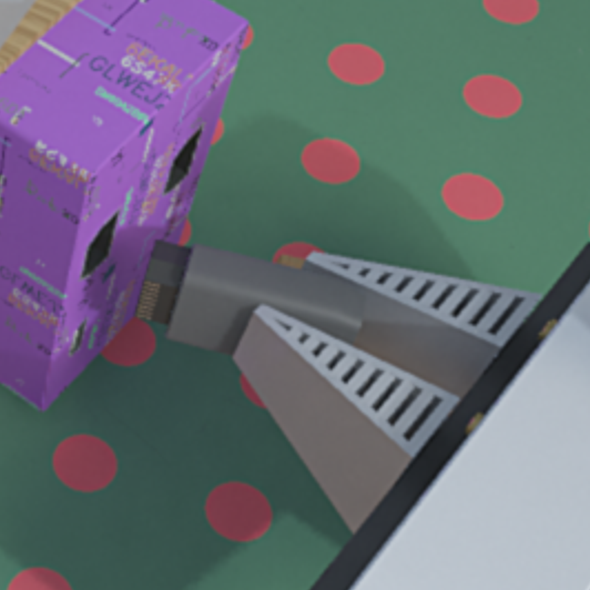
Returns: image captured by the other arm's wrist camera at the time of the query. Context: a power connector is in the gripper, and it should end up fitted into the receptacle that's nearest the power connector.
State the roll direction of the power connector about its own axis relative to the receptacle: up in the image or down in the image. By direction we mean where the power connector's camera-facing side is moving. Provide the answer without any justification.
Up

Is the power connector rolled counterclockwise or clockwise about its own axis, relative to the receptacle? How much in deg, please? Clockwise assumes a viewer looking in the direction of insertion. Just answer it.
8° clockwise

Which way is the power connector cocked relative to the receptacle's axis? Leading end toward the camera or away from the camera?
Toward

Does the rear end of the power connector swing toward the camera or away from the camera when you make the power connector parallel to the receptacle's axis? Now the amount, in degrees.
12° toward

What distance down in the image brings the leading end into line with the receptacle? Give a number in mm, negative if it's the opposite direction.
-1.0

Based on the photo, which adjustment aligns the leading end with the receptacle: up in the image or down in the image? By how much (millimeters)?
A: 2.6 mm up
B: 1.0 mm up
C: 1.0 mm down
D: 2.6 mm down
B

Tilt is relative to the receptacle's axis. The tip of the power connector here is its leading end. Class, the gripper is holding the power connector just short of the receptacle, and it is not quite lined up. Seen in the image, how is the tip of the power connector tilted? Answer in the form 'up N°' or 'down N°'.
down 19°

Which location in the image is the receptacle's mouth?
(99, 247)

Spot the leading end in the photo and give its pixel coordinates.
(143, 281)

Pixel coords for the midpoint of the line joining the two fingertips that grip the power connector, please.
(272, 304)

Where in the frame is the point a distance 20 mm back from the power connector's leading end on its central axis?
(228, 303)

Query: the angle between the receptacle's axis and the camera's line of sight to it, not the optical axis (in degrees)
75

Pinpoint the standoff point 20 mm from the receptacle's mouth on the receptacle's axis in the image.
(168, 293)

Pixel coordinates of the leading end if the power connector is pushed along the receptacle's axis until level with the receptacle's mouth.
(97, 251)
